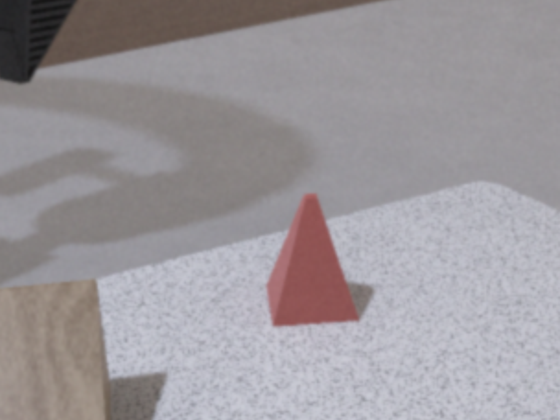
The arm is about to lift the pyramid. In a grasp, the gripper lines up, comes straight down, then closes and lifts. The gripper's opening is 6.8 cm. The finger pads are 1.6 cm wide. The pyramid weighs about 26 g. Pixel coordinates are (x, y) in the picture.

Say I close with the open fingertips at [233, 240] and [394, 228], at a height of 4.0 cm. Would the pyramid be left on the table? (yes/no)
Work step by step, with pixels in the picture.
Way in: clear.
The fingers overlap it by 0.7 cm from their tips.
Width at the pads: 1.2 cm
Once gripped, the pads press on it about 20° from head-on.
Weight: about 26 g
Center of mass: [311, 273], 0.5 cm horizontally from the middle of where it's gripped
The pads can hold that.
Answer: no
